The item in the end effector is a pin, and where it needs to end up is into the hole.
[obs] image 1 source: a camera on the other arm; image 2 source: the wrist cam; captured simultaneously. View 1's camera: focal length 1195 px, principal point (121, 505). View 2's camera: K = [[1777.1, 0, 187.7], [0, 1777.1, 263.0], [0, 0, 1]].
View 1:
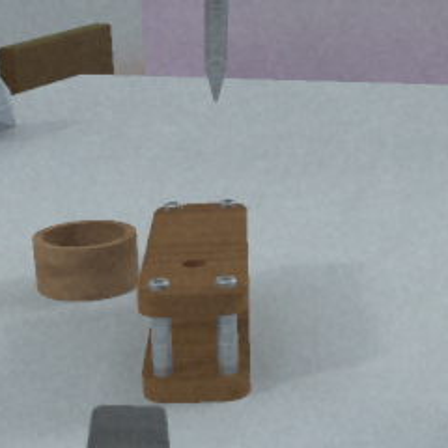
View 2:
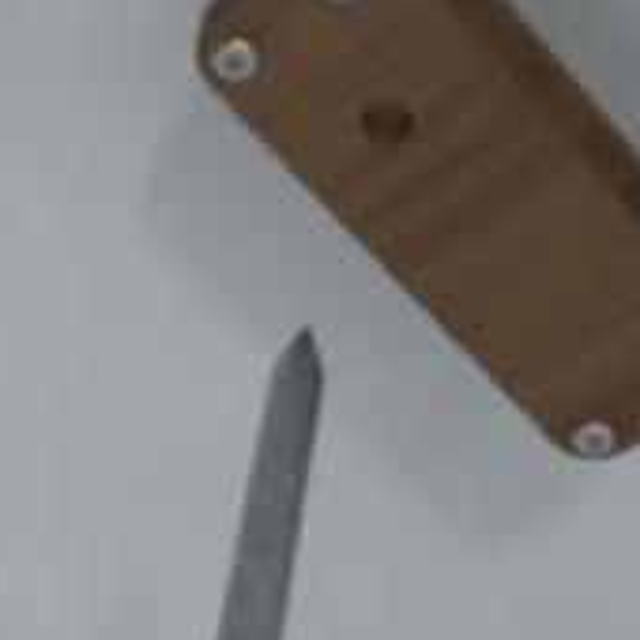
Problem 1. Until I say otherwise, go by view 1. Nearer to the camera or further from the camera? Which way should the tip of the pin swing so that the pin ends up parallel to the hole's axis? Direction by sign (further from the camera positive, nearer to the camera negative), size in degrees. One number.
-3.0

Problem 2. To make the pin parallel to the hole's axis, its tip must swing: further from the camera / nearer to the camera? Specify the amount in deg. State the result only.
nearer, 3.0°

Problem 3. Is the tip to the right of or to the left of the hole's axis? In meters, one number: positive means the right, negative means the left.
0.0067

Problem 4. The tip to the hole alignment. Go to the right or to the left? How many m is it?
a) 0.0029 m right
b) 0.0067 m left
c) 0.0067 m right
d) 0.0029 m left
b

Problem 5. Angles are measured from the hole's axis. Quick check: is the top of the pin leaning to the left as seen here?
No.

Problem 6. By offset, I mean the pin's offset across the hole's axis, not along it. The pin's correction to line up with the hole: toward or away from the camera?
Away
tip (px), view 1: (215, 101)
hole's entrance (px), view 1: (193, 263)
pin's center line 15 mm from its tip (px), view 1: (216, 34)
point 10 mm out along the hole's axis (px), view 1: (192, 224)
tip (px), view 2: (306, 328)
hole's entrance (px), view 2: (387, 122)
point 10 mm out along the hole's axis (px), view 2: (386, 165)
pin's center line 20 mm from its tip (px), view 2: (283, 453)
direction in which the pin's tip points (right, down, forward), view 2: [0.16, -0.55, 0.82]
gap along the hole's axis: 0.0401 m
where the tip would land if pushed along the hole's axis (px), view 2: (321, 130)
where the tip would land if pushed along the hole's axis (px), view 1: (220, 267)

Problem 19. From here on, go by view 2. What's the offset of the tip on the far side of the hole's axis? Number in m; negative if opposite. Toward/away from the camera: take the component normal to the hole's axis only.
0.0015
